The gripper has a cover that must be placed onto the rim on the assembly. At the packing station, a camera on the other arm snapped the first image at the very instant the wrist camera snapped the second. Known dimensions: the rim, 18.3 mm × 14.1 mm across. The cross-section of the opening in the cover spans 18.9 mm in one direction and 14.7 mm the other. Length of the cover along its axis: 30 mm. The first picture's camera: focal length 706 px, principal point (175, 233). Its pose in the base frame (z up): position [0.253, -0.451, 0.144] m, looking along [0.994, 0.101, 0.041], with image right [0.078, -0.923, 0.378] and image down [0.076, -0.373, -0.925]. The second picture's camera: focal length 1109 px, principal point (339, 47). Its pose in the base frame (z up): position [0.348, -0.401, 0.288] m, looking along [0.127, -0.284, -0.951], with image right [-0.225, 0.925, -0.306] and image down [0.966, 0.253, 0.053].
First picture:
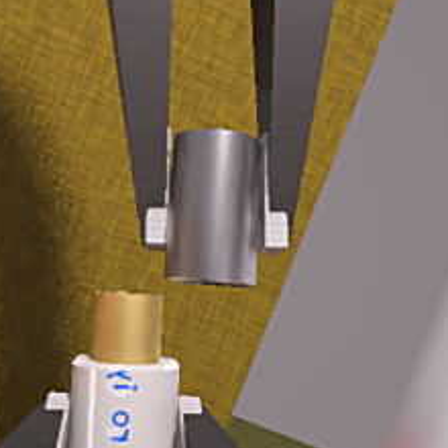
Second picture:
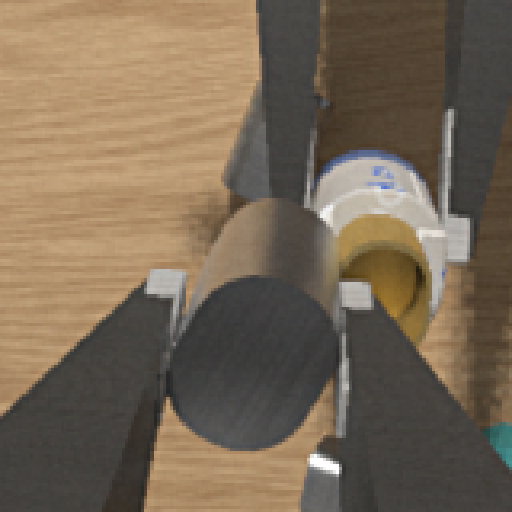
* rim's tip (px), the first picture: (129, 292)
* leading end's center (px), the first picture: (209, 283)
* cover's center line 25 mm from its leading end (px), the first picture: (217, 165)
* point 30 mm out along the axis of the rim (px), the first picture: (135, 153)
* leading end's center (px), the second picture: (269, 271)
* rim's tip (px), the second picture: (382, 301)
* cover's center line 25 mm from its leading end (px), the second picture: (255, 346)
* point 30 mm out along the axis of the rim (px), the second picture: (399, 391)
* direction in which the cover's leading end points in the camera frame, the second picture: [0.01, -0.16, 0.99]
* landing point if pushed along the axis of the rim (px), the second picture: (270, 265)
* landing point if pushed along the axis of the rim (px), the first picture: (209, 296)

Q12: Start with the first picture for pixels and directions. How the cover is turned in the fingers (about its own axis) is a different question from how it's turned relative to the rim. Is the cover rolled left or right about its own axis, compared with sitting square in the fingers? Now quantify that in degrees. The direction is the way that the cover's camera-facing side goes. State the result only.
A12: left, 25°

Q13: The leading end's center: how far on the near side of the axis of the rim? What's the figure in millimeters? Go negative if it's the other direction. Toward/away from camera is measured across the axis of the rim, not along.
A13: +3.4

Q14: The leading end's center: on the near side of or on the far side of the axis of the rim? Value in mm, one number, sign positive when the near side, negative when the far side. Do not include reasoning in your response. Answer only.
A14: +3.4

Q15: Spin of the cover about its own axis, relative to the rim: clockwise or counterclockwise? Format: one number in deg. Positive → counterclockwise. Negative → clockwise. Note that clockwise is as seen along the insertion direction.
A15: -25

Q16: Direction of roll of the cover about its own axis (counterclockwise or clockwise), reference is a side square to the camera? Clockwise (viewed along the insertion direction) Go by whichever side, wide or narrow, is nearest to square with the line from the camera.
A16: clockwise

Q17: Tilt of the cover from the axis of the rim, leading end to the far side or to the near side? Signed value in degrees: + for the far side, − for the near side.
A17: -2

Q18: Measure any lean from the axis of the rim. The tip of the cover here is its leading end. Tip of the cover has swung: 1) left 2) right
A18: 1

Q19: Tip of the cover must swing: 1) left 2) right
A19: 2
